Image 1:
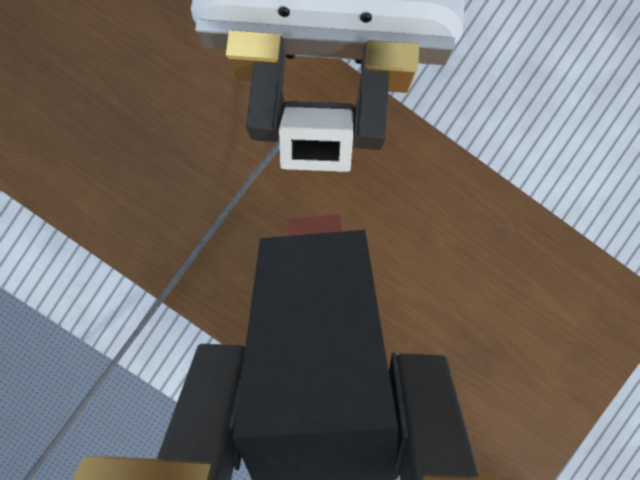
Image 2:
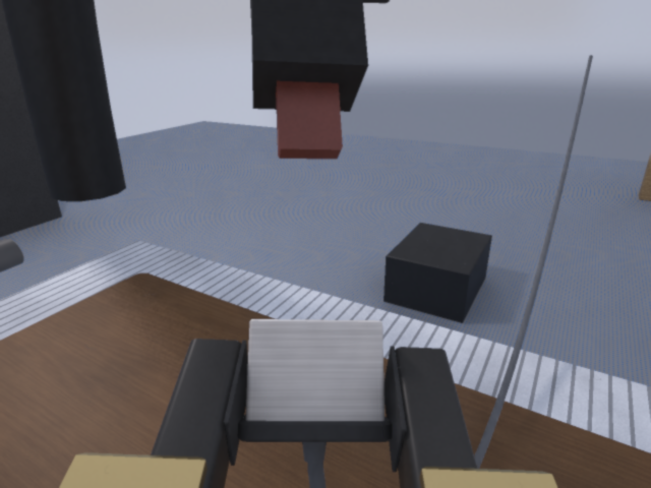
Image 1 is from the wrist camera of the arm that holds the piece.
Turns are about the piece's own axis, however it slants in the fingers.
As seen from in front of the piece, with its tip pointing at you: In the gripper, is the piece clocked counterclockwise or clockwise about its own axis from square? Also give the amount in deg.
6.4 deg clockwise
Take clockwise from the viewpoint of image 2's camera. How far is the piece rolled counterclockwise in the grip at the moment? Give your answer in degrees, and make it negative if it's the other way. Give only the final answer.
-6.4
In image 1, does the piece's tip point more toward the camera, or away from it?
away
